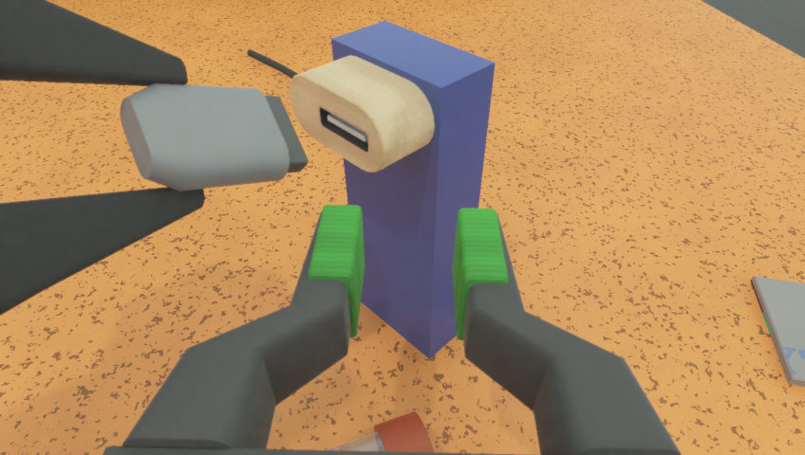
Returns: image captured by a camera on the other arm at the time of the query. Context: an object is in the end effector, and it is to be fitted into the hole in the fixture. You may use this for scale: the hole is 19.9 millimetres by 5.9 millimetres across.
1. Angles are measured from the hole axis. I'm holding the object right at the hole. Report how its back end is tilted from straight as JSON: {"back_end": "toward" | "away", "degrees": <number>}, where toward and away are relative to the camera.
{"back_end": "toward", "degrees": 12}

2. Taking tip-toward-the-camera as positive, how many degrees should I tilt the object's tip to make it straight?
12 degrees

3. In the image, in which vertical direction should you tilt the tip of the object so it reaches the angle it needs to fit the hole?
Up

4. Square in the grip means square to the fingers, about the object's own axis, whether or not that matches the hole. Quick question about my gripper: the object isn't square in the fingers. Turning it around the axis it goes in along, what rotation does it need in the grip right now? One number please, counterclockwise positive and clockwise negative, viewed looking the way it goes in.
-28°

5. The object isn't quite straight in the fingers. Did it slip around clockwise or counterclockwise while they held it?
It slipped around counterclockwise, 28 degrees.

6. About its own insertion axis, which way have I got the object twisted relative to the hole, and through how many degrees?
Clockwise, through 35 degrees.

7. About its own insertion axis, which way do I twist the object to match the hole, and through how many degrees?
Counterclockwise, through 35 degrees.

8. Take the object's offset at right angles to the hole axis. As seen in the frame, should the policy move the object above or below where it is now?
Below

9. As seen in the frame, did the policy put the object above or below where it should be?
Above
